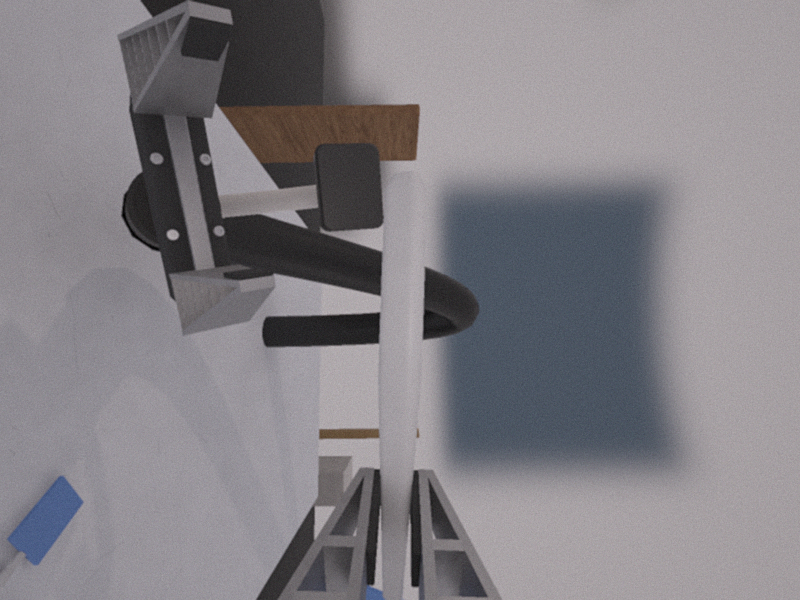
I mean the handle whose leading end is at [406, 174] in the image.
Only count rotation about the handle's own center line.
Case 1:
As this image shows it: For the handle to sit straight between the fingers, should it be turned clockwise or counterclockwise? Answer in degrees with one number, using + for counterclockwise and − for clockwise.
-26

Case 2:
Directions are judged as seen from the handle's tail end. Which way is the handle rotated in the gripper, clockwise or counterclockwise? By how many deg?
26° counterclockwise

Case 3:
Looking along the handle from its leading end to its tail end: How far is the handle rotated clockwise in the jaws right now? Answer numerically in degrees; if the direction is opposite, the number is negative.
26

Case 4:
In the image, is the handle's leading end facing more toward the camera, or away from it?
away

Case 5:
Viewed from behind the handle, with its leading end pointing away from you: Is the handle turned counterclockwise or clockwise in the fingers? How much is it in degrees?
26° counterclockwise
